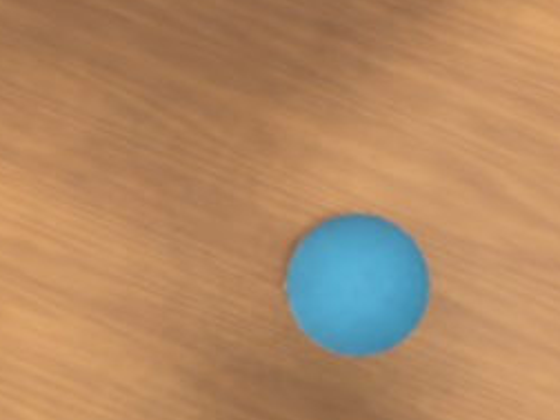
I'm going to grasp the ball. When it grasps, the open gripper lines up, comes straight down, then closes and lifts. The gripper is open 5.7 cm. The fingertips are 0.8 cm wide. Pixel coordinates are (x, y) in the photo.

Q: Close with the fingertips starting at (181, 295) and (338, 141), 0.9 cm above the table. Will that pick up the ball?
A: No
